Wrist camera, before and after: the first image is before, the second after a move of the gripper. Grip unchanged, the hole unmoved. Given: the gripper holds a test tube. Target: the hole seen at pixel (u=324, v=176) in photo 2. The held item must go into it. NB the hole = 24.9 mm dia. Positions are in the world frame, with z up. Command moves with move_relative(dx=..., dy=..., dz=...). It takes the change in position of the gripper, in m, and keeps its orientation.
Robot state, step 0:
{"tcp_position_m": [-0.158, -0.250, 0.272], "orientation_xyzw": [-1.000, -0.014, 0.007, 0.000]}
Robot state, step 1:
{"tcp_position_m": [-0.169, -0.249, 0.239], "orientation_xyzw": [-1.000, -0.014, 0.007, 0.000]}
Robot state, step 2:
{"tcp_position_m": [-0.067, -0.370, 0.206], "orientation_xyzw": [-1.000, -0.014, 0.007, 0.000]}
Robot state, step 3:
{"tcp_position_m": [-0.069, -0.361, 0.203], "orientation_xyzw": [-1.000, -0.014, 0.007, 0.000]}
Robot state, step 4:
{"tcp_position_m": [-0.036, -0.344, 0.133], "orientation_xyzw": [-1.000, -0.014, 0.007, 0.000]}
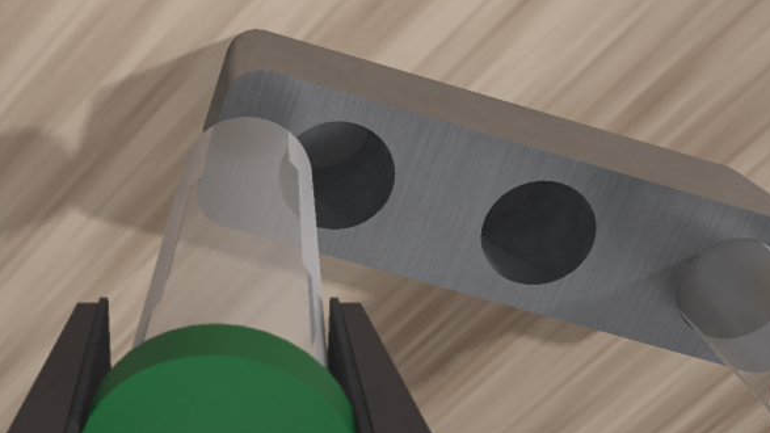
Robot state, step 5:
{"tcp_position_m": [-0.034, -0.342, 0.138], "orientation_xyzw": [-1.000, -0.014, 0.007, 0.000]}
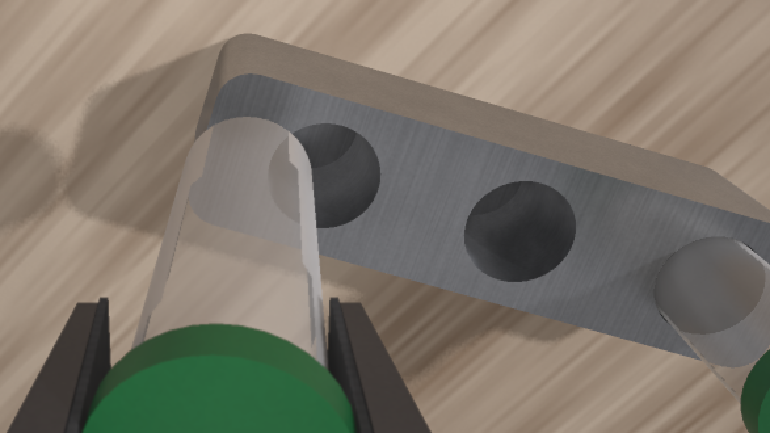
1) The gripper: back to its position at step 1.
move_relative(dx=-0.135, dy=0.093, dz=0.101)
